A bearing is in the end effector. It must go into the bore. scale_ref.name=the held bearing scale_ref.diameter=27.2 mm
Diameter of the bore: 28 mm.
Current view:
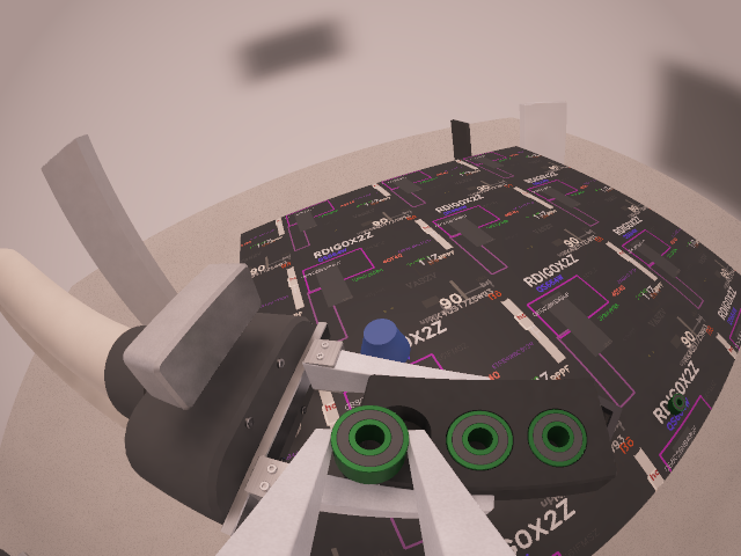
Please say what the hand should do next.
Tilt the bearing's tail end 7° to the left, pivoting on its leading end. Shift the bearing 11 mm to the right and 7 mm away from the viewer. Then push it straight in.

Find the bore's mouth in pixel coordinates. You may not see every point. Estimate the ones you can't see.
(396, 433)

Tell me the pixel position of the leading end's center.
(369, 451)

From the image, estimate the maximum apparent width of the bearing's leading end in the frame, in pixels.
72 px

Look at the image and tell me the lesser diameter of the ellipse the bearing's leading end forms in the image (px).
62 px

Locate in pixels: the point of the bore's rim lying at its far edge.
(390, 406)

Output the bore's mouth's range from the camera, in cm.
12.5 cm

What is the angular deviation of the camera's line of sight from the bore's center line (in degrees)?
28°

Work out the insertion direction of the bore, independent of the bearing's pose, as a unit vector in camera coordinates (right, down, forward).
[0.13, 0.82, 0.56]

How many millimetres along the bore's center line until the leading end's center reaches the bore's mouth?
3 mm

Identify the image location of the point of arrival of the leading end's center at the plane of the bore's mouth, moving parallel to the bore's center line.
(370, 455)

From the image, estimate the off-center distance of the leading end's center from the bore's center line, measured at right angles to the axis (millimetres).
14 mm
